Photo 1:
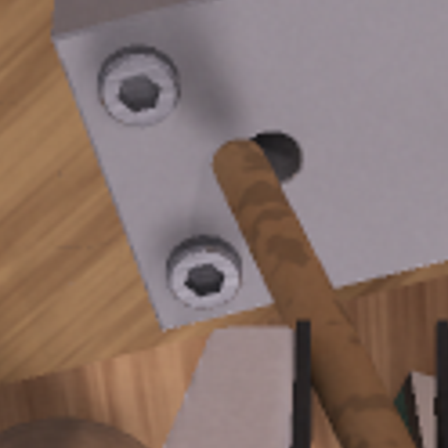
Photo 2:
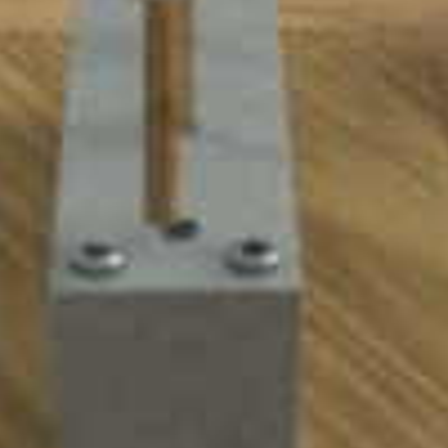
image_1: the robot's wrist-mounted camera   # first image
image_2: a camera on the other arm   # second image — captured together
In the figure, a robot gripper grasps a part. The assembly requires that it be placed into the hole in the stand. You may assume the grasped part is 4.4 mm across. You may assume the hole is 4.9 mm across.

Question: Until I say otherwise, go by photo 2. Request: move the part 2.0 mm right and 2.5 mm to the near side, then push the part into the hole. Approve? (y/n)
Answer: No. That move goes the wrong way. Swing the part's rear end 11.4 degrees to the near side, pivoting on its tip. Move the part 2.0 mm right and 2.5 mm to the far side. Then push it straight in.
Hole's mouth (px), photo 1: (271,158)
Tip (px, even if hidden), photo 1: (236,159)
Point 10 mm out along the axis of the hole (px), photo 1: (277,223)
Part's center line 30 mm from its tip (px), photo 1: (335,359)
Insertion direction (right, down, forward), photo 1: [-0.09, -0.59, 0.81]
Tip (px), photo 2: (161,223)
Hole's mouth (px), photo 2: (178,228)
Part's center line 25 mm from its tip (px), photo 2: (161,13)
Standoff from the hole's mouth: 2.2 mm
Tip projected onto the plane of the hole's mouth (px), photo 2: (162,239)
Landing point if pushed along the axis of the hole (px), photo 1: (236,145)

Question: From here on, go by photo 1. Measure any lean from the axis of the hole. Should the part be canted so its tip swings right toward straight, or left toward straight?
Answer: Right
